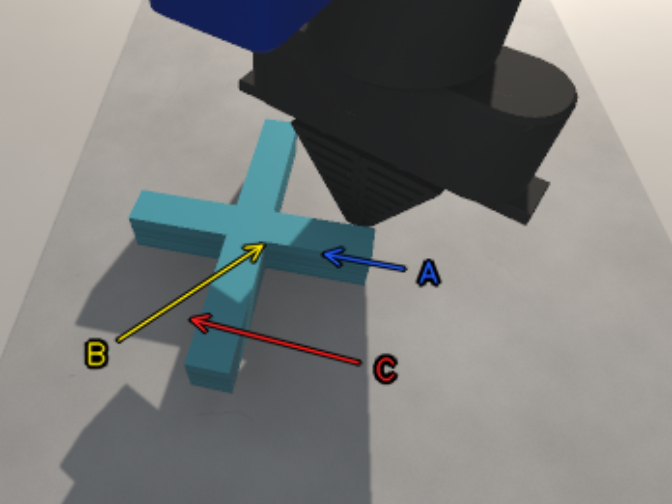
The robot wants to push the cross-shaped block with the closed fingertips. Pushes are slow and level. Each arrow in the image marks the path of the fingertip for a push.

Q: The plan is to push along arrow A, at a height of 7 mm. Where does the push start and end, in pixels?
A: From (403, 268) to (325, 254)

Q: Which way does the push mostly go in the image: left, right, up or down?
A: left

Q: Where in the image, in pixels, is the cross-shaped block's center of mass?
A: (251, 236)

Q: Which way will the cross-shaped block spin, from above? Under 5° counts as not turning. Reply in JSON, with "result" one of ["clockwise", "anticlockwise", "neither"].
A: {"result": "neither"}
